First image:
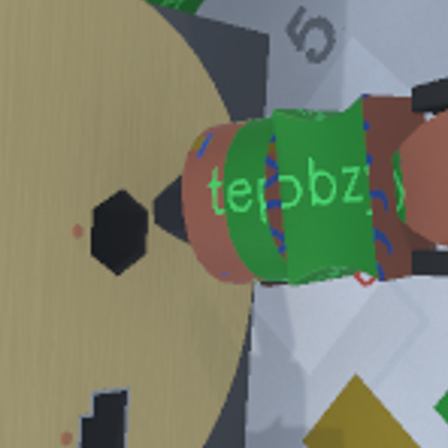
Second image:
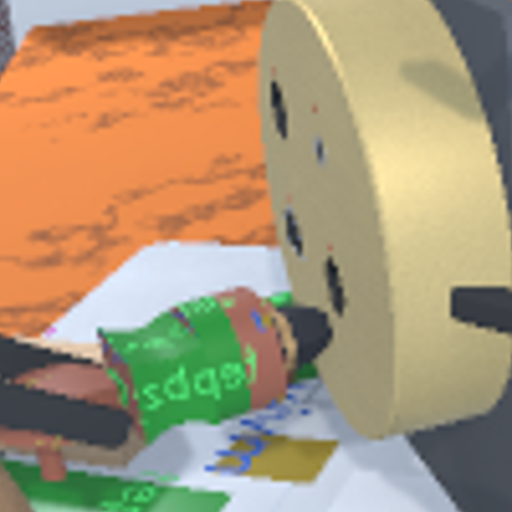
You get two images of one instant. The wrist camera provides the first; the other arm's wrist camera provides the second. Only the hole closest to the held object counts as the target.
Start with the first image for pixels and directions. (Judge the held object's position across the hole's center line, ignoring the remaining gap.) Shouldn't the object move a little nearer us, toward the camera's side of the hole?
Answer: Yes
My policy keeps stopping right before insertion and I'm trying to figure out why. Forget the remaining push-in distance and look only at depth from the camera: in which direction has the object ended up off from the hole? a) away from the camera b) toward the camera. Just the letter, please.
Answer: a
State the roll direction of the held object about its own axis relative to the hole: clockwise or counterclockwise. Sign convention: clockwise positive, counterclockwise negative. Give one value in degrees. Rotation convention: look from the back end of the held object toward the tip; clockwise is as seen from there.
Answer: -5
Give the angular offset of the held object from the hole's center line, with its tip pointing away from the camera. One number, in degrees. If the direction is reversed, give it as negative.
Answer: 0
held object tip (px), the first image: (166, 211)
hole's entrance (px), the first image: (120, 232)
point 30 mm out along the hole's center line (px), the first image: (275, 246)
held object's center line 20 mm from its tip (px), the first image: (269, 200)
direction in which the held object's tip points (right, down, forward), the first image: [-0.83, 0.06, 0.56]
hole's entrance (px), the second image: (334, 287)
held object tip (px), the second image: (325, 325)
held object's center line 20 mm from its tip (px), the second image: (231, 353)
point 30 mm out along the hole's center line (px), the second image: (187, 318)
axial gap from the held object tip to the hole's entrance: 0.0037 m
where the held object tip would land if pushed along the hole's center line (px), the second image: (343, 321)
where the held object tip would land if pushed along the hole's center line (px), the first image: (149, 209)
